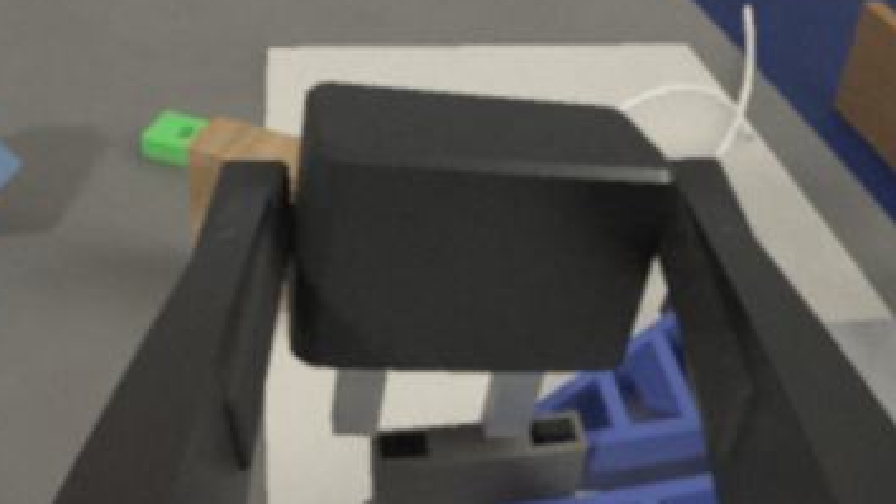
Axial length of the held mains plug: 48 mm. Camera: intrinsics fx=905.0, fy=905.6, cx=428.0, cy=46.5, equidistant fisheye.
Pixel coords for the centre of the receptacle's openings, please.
[478, 439]
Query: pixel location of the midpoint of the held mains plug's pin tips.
[429, 430]
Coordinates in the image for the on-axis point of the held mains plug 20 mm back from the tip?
[452, 318]
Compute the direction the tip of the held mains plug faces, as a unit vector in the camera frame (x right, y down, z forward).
[-0.15, 0.95, 0.28]
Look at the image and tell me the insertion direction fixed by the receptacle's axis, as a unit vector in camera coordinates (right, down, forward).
[-0.03, 0.88, 0.47]
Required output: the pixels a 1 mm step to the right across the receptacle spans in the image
6.8
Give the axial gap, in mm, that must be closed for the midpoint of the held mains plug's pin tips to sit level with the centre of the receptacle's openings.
2.8 mm
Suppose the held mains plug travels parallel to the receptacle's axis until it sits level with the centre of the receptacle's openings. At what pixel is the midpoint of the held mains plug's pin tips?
[428, 441]
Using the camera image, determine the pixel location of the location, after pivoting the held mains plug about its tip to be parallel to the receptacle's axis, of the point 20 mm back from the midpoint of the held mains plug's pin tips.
[433, 337]
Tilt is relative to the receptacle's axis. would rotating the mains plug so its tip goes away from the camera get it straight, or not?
yes
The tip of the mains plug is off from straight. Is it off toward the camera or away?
toward
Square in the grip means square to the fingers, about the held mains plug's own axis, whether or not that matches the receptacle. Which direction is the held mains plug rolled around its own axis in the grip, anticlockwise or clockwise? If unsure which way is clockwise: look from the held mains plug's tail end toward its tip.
Anticlockwise
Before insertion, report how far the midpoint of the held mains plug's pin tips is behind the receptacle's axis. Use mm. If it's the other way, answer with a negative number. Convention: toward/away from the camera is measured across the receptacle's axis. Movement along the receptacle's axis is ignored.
-1.1
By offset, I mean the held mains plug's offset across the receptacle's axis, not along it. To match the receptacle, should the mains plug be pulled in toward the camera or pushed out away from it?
Pushed out
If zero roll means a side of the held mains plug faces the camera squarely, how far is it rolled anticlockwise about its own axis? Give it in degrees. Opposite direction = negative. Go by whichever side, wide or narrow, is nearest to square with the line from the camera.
16.8
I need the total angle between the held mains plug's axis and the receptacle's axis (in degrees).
13.5
